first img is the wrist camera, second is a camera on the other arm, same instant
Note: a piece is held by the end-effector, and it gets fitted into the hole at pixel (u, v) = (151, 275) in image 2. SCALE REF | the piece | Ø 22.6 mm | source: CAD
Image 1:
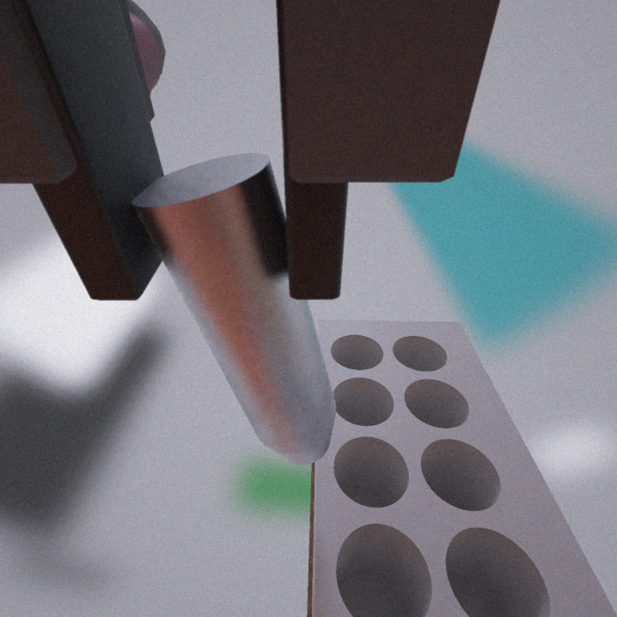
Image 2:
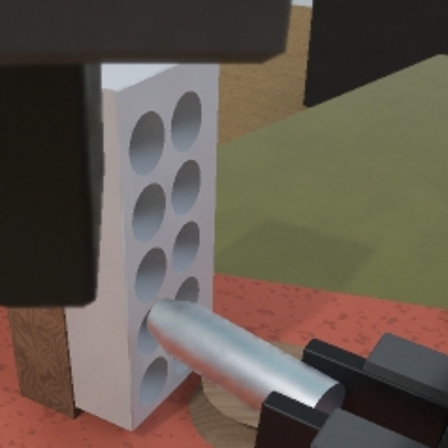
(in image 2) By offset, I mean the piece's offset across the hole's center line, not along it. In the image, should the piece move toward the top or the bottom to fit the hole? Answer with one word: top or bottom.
top
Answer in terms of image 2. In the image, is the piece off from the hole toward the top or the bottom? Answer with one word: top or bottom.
bottom
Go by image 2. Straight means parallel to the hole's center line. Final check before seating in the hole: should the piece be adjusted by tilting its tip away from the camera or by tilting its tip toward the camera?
It should be adjusted by tilting its tip 8° toward the camera.
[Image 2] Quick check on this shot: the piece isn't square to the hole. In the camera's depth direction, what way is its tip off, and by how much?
Away from the camera, 8°
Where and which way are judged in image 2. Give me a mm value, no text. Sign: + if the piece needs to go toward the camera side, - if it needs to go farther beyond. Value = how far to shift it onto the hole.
-15.3
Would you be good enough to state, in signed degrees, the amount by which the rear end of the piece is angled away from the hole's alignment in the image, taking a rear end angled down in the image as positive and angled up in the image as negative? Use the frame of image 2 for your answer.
+10°
